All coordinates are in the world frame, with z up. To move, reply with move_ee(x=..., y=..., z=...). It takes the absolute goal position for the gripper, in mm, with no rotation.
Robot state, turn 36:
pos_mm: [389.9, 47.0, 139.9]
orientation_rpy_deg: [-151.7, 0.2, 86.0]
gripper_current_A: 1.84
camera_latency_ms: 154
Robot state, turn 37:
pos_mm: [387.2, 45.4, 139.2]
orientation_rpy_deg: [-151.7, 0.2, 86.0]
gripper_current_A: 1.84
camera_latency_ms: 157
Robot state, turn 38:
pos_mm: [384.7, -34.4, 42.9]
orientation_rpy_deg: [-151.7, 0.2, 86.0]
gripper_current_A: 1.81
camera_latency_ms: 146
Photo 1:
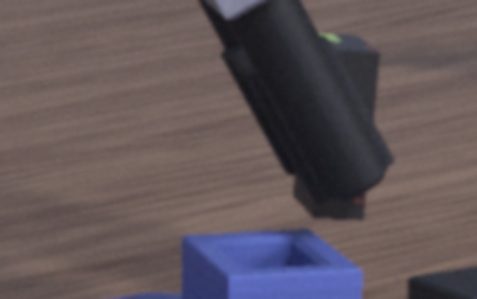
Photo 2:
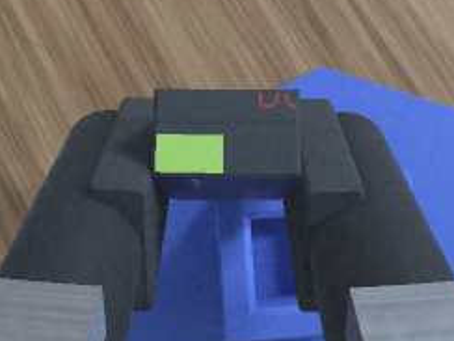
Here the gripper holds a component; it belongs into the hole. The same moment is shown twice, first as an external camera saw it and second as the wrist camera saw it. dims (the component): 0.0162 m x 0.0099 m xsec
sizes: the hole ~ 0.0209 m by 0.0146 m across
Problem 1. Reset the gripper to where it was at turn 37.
move_ee(x=387.2, y=45.4, z=139.2)
